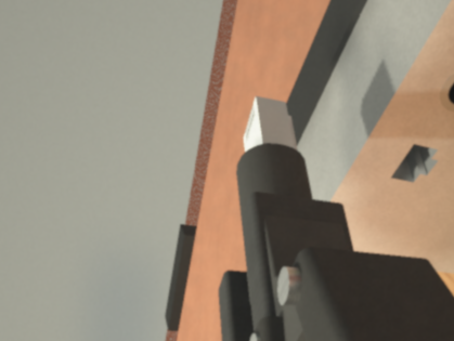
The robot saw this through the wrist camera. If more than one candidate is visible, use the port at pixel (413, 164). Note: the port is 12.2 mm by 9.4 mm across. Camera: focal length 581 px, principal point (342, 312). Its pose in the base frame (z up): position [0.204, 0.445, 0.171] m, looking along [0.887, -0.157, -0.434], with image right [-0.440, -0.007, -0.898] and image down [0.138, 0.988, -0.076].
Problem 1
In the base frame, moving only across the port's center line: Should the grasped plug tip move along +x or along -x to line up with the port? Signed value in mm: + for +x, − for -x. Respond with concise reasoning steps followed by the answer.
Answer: Move right ≈ 32.3 mm, along [-0.52, -0.22, -0.83]
Move to the far side ≈ 26.1 mm, along [0.76, 0.32, -0.56]
x: 32.3 × -0.52 + 26.1 × 0.76 = 3.0 mm
So: 3.0

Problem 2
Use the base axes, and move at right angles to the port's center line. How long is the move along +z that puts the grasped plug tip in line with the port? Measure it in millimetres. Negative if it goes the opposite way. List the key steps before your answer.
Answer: Move right ≈ 32.3 mm, along [-0.52, -0.22, -0.83]
Move to the far side ≈ 26.1 mm, along [0.76, 0.32, -0.56]
z: 32.3 × -0.83 + 26.1 × -0.56 = -41.4 mm
So: -41.4

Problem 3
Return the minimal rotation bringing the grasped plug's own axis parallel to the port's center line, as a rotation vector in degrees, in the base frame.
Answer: [0, 0, -2]

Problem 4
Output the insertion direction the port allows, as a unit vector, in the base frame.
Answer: [0.39, -0.92, 0.00]

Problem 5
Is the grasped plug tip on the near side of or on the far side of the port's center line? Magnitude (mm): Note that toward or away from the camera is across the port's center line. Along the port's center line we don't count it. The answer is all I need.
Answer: Near side, 26.1 mm

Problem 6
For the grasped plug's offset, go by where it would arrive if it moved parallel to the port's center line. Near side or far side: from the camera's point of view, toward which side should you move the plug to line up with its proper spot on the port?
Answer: Far side

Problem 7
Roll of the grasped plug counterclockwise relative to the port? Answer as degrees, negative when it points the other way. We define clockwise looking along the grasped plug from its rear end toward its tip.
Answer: 3

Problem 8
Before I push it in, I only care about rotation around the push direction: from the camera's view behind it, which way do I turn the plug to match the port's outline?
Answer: Clockwise

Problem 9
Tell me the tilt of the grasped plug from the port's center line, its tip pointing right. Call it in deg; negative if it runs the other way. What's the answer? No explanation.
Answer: -1
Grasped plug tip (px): (263, 119)
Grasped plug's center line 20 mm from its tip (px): (273, 184)
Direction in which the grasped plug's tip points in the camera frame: [-0.17, -0.84, 0.52]
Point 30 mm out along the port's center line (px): (442, 258)

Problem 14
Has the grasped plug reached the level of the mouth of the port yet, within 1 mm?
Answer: Yes
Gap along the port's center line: 0.4 mm
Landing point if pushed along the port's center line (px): (263, 118)
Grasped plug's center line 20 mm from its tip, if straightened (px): (273, 187)
